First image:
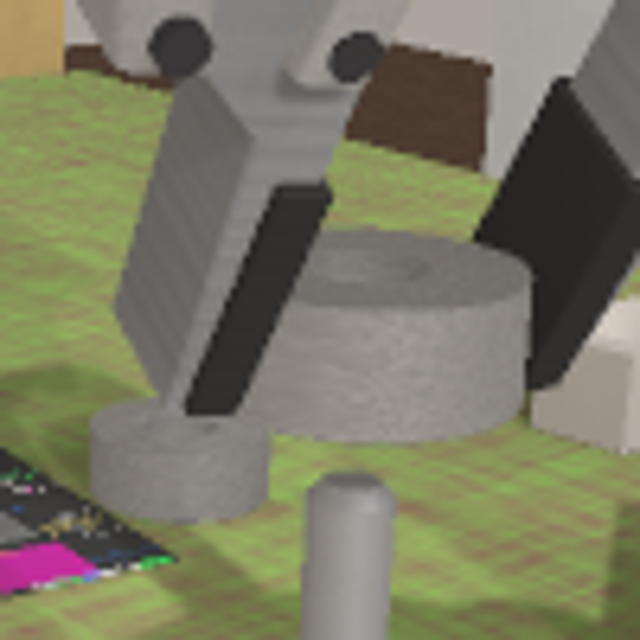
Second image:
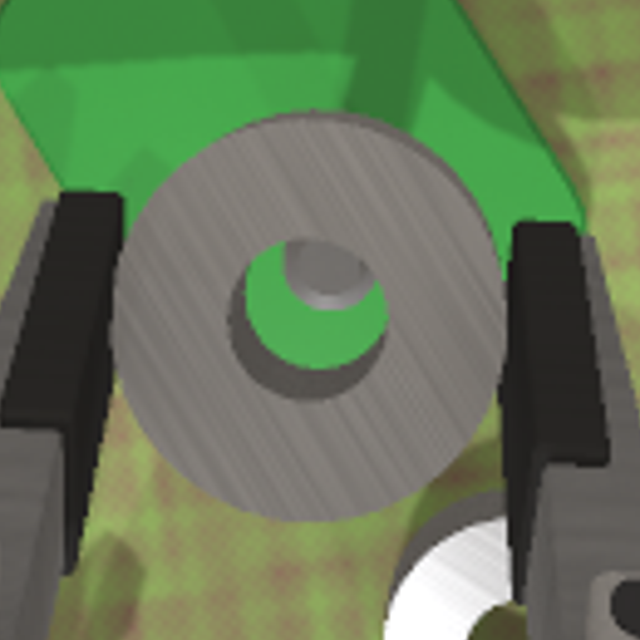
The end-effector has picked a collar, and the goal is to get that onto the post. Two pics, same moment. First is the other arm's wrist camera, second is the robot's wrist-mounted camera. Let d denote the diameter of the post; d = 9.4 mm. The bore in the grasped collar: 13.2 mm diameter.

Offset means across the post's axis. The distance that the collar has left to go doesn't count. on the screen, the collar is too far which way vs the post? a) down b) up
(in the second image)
a
